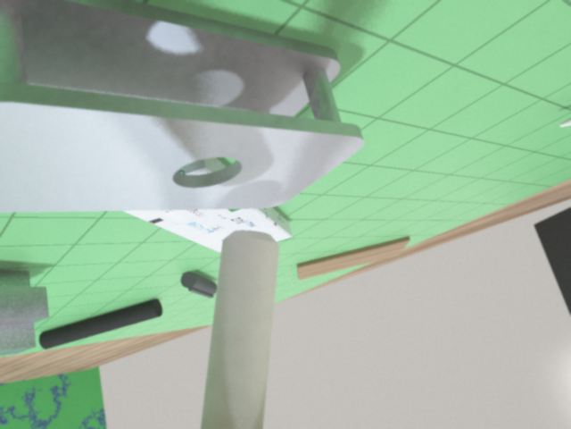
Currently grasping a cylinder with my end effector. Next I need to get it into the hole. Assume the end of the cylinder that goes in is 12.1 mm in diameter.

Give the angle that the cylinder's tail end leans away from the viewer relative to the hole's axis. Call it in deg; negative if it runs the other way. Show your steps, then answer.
If it were straight, the cylinder would be seen about 74° from end-on
It's seen about 80° from end-on
Its tail end leans 80 - 74 = 6° away from the viewer, so its tip points toward the viewer
So: 6
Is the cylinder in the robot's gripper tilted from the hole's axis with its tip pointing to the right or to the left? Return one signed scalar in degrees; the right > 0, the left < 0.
18
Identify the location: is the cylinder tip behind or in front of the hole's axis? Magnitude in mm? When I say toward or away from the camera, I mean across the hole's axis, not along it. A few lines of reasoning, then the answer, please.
Tip at (252, 233), hole at (207, 173)
Gap along the axis ≈ 9.4 mm
Pushed straight in, it lands at (242, 192)
Its miss has a component of 26.2 px away from the viewer
Scale that way ≈ 1.85 px/mm
Offset = 26.2 / 1.85 = 14.2 mm
So: 14.2 mm behind
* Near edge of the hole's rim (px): (203, 159)
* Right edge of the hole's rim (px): (241, 166)
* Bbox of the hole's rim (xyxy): [172, 157, 241, 187]
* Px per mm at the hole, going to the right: 5.4
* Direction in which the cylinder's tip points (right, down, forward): [0.09, -0.97, 0.21]
